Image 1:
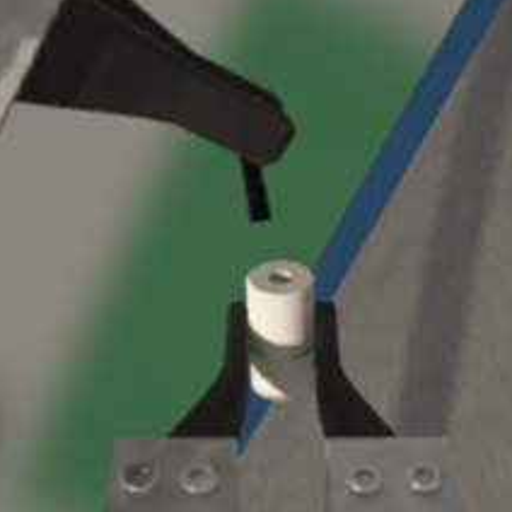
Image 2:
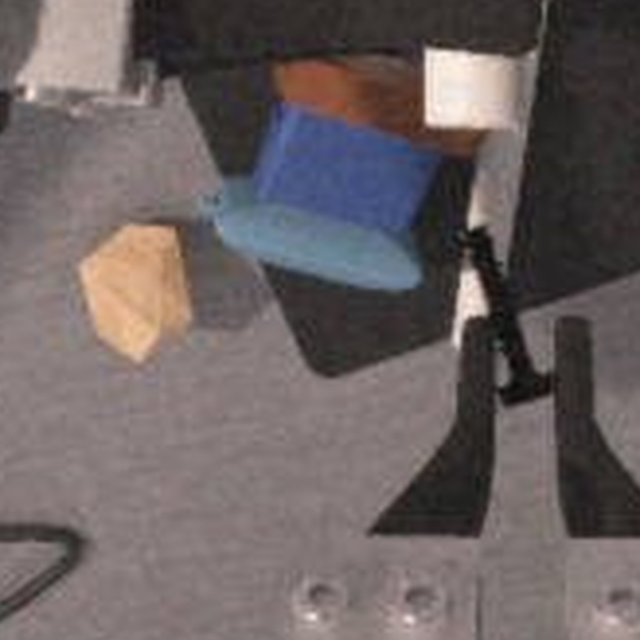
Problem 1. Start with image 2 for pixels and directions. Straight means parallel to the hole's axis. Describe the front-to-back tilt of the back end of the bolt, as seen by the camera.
Leaning toward the camera
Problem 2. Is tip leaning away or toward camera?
away
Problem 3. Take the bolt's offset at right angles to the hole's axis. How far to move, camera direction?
3.0 mm away from the camera.
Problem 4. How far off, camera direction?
3.0 mm too close to the camera.
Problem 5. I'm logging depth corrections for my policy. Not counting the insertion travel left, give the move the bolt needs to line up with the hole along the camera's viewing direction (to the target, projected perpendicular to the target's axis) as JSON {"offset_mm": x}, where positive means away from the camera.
{"offset_mm": 3.0}
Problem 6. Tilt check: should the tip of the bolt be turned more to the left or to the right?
right
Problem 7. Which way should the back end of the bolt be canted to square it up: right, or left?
It should be canted left.
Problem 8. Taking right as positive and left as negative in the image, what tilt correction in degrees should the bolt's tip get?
19°
